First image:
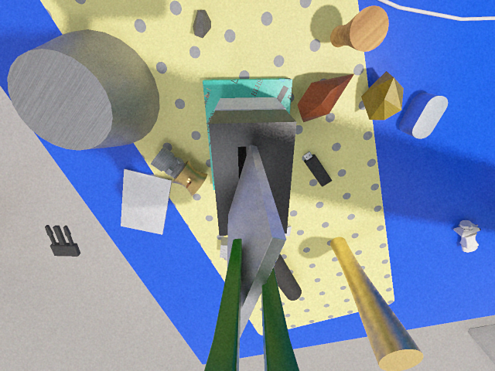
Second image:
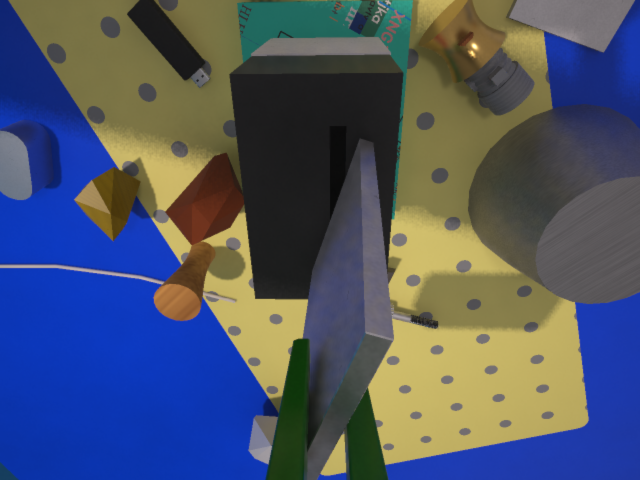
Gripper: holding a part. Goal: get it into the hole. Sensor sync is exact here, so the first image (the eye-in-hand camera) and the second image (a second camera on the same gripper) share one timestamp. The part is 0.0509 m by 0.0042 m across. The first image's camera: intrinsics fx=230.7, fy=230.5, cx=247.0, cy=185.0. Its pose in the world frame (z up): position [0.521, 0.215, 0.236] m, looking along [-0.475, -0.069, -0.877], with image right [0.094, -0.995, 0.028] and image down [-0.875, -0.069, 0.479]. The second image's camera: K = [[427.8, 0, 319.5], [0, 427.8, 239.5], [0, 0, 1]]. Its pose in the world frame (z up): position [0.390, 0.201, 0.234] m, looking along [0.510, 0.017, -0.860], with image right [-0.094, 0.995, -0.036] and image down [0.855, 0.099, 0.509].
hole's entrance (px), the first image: (242, 185)
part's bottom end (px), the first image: (241, 183)
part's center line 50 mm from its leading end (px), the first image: (246, 235)
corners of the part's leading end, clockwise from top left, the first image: (250, 144), (257, 146), (234, 216), (228, 215)
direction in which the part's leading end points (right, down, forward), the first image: [-0.06, -0.46, 0.88]
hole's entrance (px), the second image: (337, 204)
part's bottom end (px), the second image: (340, 212)
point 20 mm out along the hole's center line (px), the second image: (337, 235)
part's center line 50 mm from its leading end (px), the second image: (333, 314)
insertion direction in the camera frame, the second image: [0.04, -0.51, 0.86]
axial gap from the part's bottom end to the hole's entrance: 0.9 mm
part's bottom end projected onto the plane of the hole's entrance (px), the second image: (340, 210)
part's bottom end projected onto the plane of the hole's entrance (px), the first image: (241, 182)
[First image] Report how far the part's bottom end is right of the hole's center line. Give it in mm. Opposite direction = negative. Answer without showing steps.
-0.9
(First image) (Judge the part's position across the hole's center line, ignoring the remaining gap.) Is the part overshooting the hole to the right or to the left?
left
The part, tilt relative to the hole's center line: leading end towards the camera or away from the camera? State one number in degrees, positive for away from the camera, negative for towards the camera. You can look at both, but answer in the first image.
1
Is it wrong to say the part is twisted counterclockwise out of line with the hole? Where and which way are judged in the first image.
Yes
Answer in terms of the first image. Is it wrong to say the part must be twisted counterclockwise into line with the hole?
No
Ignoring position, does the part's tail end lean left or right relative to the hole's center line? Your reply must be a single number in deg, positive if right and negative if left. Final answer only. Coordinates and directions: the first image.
2
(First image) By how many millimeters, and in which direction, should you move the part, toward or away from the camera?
2.2 mm away from the camera
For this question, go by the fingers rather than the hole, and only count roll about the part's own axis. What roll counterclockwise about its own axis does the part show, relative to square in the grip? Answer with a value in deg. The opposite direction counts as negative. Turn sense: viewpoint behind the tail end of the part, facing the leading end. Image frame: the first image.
-17
